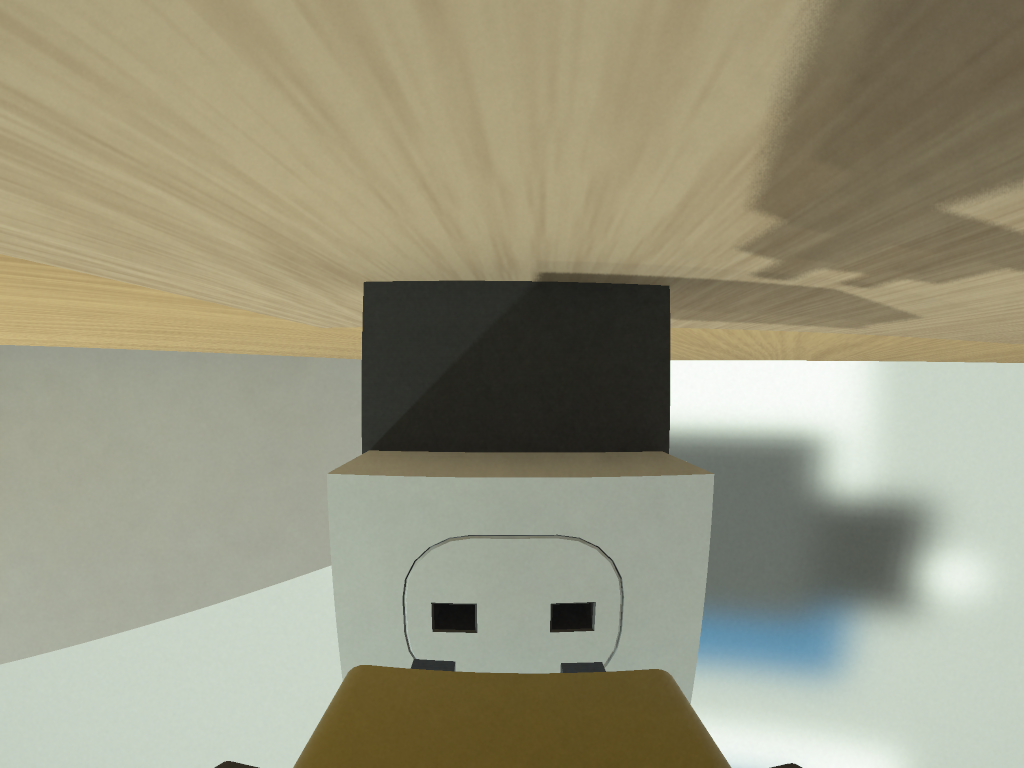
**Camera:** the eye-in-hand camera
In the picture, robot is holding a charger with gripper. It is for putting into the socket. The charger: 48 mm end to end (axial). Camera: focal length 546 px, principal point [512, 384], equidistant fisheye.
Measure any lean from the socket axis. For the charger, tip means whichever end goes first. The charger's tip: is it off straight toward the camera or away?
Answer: Away, by 3°.

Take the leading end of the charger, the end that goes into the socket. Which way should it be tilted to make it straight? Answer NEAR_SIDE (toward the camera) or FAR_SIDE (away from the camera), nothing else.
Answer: NEAR_SIDE

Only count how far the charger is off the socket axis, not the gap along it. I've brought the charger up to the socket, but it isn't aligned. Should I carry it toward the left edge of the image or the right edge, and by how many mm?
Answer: The right edge, 1 mm

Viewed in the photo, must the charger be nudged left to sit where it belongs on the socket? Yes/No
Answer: No

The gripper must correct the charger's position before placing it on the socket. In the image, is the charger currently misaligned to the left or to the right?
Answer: To the left
